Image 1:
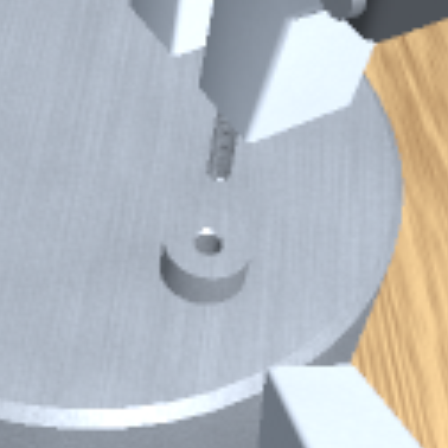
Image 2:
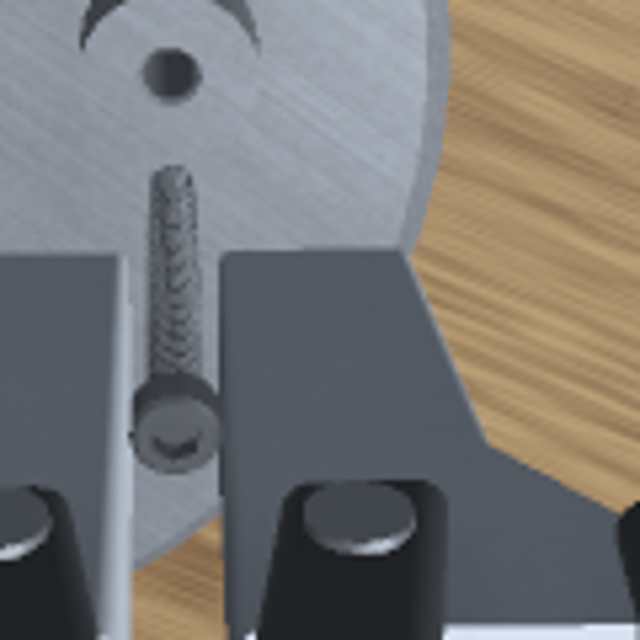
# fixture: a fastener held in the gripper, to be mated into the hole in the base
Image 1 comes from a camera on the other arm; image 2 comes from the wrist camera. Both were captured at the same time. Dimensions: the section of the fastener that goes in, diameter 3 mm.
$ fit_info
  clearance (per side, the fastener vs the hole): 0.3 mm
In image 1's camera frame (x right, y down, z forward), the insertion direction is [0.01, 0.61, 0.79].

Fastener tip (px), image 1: x=218, y=173
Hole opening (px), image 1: x=208, y=242
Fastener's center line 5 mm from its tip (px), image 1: x=223, y=146
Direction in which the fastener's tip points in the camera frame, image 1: [0.02, 0.61, 0.79]
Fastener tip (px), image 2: x=172, y=185
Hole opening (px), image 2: x=169, y=76
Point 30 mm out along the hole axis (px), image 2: x=171, y=300
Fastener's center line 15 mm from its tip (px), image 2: x=174, y=311
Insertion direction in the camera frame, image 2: [-0.03, -0.38, 0.93]
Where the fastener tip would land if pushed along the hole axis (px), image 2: x=171, y=87
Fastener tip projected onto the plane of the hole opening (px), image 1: x=204, y=245
